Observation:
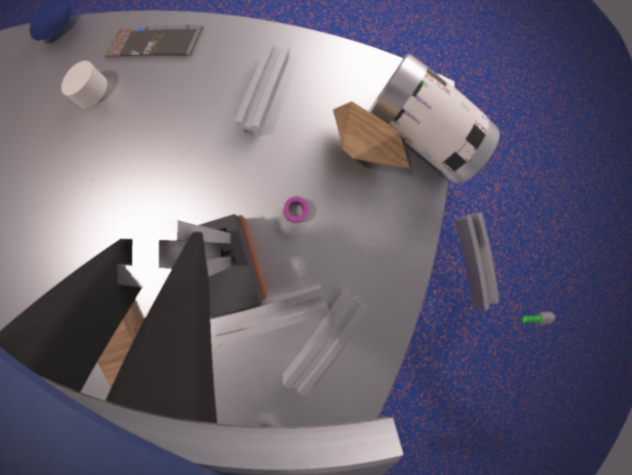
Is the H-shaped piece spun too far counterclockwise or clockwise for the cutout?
Clockwise
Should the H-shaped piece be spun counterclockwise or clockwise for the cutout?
Counterclockwise
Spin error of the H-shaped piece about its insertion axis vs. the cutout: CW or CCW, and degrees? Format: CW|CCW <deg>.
CW 17
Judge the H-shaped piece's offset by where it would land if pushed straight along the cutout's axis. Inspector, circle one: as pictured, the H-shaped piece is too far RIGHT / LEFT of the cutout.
Right
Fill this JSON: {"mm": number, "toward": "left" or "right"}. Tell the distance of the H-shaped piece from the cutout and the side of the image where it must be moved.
{"mm": 1.5, "toward": "left"}
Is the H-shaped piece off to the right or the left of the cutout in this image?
The right
